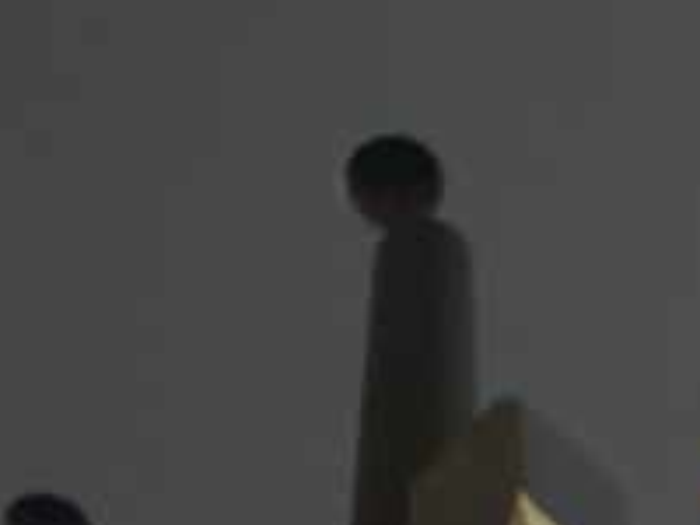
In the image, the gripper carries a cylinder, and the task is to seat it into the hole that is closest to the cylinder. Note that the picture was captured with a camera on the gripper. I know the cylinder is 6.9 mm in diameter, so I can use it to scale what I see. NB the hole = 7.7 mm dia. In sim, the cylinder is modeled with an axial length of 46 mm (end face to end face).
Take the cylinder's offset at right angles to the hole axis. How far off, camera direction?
2.6 mm too close to the camera.

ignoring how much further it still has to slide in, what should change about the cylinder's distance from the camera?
make it farther

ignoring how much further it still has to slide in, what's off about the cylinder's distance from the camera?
it's too close

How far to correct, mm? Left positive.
2.7 mm

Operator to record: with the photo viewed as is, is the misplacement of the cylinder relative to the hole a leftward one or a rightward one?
Rightward
